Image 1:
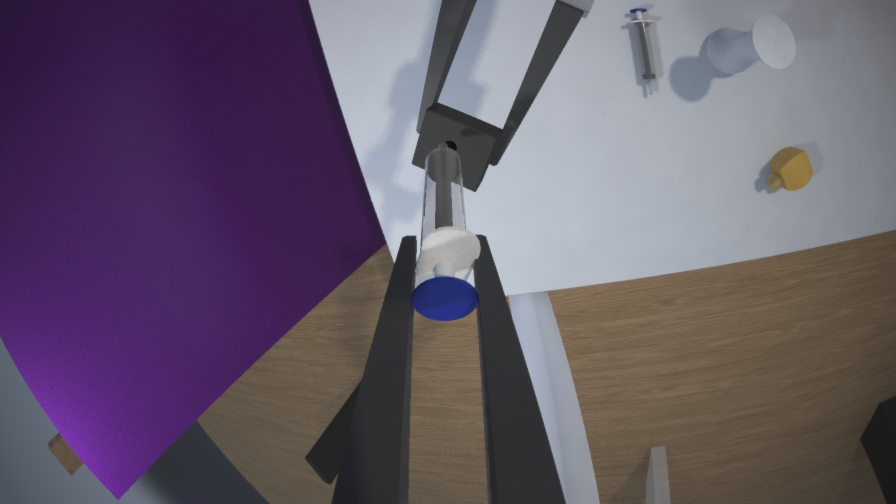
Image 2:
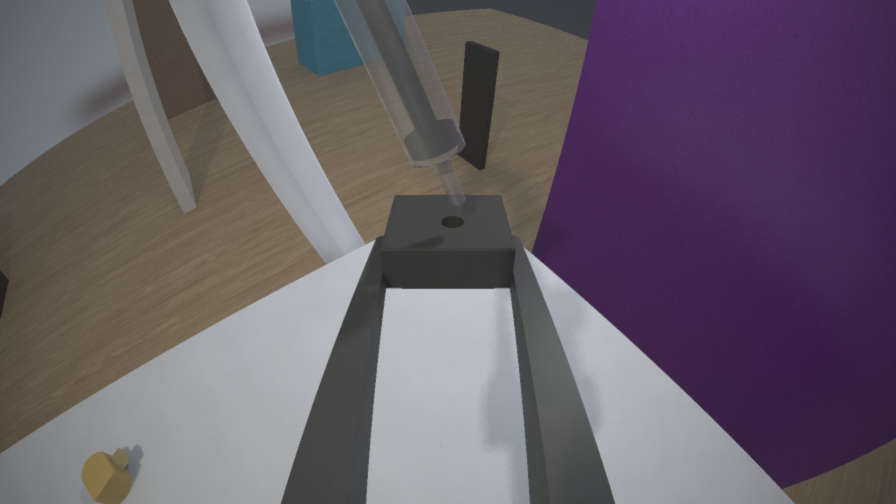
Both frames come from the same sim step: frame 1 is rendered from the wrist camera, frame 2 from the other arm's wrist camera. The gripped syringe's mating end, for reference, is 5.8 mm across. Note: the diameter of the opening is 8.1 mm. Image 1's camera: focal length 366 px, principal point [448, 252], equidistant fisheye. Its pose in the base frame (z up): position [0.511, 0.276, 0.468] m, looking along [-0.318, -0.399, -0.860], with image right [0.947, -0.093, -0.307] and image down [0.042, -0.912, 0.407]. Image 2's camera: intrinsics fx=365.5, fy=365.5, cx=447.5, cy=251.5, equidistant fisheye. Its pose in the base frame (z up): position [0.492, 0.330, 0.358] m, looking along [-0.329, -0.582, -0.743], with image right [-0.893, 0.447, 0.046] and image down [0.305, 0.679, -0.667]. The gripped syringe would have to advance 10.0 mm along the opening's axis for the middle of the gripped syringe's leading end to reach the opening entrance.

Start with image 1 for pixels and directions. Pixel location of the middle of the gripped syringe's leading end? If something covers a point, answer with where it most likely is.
[443, 145]

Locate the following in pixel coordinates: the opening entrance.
[450, 147]

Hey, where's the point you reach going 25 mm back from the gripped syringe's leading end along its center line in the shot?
[443, 169]

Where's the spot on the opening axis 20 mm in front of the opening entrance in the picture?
[437, 160]

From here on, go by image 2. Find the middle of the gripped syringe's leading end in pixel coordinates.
[458, 201]

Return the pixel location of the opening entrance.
[452, 221]

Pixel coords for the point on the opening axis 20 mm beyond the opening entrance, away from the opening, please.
[453, 168]

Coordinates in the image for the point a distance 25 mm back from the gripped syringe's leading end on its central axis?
[429, 132]

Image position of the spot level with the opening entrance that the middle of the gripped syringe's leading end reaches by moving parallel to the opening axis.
[458, 227]

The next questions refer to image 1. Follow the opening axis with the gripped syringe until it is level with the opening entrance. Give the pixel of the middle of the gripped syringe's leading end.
[449, 139]

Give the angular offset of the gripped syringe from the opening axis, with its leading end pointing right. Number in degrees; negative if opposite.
-20

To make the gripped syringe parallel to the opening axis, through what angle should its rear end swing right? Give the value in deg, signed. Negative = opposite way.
-20

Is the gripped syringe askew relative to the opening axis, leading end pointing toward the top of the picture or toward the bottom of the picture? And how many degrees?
Up, 6°

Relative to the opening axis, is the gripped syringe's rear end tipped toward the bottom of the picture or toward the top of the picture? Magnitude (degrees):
Down, 6°

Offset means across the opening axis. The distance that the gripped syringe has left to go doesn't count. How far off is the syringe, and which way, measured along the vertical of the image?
4.3 mm toward the top

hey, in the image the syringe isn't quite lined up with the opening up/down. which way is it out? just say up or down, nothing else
up

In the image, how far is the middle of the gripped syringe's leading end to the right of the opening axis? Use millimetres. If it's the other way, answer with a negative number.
-0.6

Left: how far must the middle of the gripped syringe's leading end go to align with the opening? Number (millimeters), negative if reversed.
-0.6
